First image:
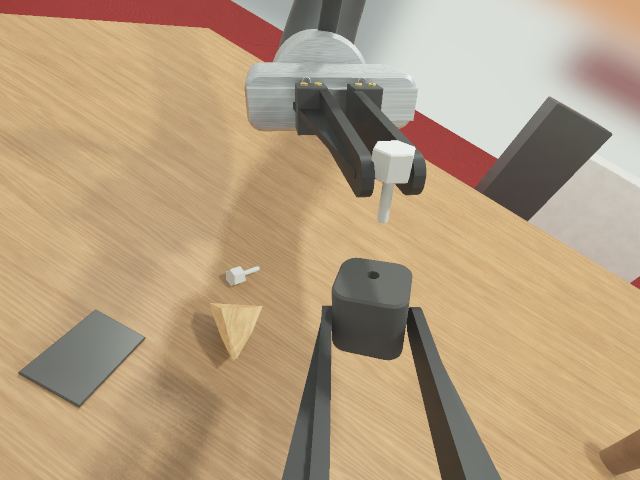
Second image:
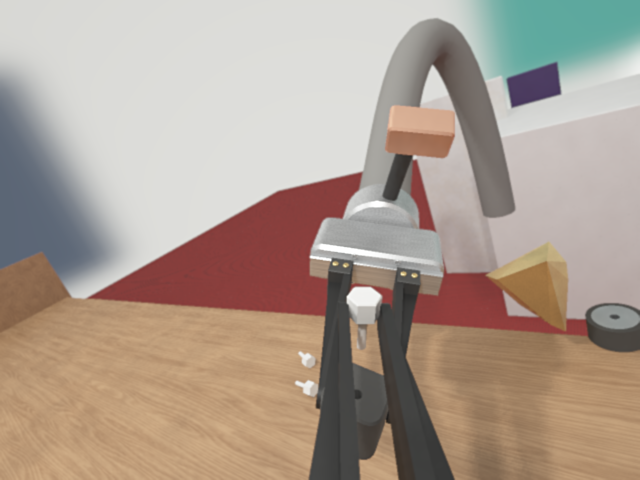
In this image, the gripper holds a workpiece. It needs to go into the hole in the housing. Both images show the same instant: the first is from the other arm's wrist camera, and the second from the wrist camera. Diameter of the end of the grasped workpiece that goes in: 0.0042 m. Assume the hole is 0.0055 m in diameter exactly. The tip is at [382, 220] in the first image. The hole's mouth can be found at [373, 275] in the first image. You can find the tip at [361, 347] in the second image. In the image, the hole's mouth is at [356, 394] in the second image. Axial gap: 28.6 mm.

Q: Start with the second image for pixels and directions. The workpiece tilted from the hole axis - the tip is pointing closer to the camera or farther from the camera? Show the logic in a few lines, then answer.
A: If it were straight, the workpiece would be seen about 43° from end-on
It's seen about 47° from end-on
Its rear end leans 47 - 43 = 4° farther from the camera, so its tip points closer to the camera
Answer: Closer

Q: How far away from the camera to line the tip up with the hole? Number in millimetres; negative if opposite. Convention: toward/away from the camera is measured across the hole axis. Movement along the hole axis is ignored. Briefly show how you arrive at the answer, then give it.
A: The second image: tip at [361, 347], hole at [356, 394]
The first image: tip at [382, 220], hole at [373, 275]
Let g be the gap along the axis, d the offset away from the second image's camera, and s the offset to the right in the second image
s ≈ -1.5 mm
In the second image it looks 20.0 mm out along the axis: 0.59 g + 0.81 d + 0.01 s = 20.0
In the first image it looks 20.6 mm out along the axis: 0.8 g - 0.6 d - 0.07 s = 20.6
Solving: g = 28.6 mm, d = 3.9 mm
Answer: -3.9

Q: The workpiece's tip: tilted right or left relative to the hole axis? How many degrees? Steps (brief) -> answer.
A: Tip at [361, 347]
20 mm back along its center line: [363, 312]
If it were straight, that would be at [366, 314]
The difference has a component of 3.1 px left
At about 2.31 px/mm, that's 3.1 / 2.31 = 1.3 mm
Its rear end leans asin(1.3 / 20) = 4° that way, so its tip points right
Answer: Right, 4 deg
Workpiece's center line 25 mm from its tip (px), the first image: [392, 158]
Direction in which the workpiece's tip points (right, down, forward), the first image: [-0.06, 0.82, 0.57]
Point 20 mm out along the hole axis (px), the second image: [361, 367]
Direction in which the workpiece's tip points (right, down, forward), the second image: [-0.01, 0.90, 0.43]
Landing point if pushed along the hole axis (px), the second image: [355, 386]
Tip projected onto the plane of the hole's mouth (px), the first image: [377, 280]
